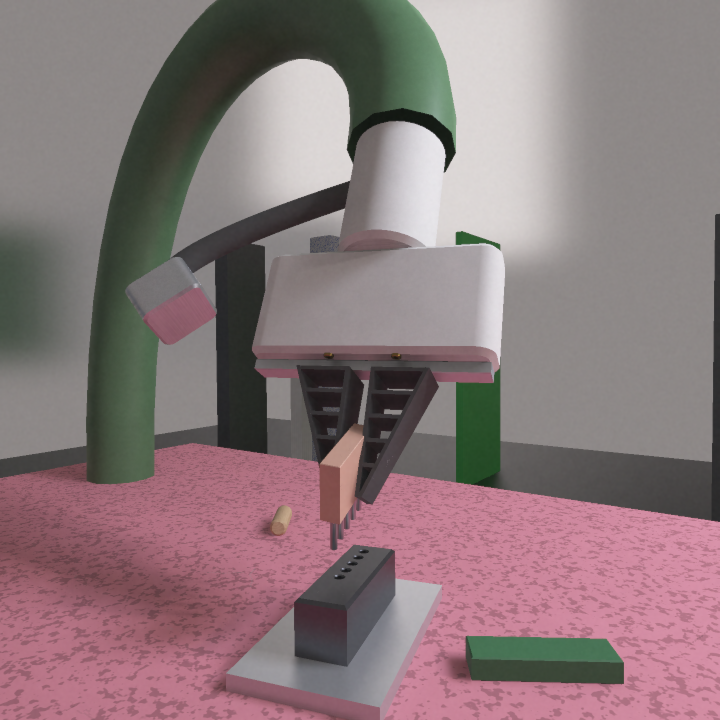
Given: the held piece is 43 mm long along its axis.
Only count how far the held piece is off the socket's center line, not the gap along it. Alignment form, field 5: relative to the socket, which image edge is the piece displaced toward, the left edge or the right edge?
Left edge
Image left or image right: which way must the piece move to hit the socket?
Image right
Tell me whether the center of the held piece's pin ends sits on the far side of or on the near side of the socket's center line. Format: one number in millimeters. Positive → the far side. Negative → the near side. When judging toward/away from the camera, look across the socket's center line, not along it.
3.0
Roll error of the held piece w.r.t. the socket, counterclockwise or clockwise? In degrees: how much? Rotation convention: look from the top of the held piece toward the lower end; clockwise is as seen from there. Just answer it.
0°
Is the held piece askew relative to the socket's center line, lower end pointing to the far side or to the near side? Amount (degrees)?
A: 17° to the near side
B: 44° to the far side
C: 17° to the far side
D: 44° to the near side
C
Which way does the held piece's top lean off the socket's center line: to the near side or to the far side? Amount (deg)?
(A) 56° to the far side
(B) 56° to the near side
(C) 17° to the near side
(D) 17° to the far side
C
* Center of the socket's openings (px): (352, 563)
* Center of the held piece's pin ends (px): (346, 527)
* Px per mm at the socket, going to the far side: 0.8
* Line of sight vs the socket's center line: 69°
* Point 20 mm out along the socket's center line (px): (351, 520)
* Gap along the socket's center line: 15.6 mm
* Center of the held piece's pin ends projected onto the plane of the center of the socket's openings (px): (347, 561)
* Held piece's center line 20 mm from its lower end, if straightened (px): (346, 484)
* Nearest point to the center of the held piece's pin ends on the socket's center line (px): (351, 529)
